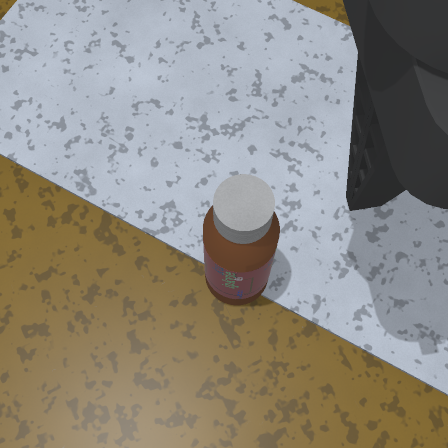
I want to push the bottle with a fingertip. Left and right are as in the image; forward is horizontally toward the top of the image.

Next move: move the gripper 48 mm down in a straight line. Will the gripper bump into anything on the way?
No
